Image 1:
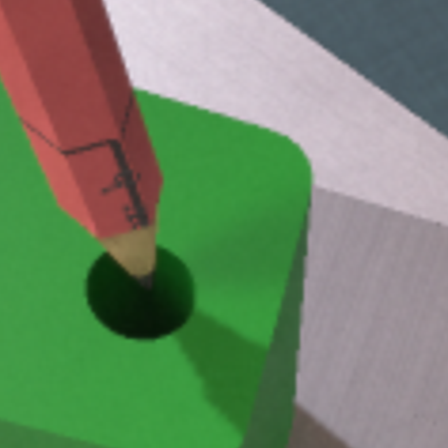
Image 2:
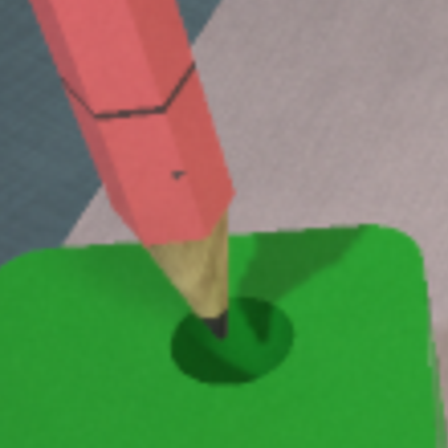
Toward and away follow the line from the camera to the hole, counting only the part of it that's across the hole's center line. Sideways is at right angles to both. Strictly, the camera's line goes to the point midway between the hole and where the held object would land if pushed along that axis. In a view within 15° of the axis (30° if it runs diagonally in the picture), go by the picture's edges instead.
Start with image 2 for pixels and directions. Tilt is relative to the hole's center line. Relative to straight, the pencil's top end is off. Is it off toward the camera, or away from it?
toward
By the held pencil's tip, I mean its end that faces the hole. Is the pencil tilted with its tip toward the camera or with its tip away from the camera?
It's tilted 7° with its tip away from the camera.
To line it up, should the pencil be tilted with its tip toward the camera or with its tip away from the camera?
Tilt it 7° with its tip toward the camera.
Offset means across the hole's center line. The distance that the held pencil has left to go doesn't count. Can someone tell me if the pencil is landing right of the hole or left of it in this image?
It's landing left of it.
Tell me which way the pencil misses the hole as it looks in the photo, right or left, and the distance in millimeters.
Left, 0.6 millimeters
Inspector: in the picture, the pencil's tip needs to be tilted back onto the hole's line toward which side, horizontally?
Left
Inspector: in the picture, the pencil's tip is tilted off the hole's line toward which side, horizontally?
Right
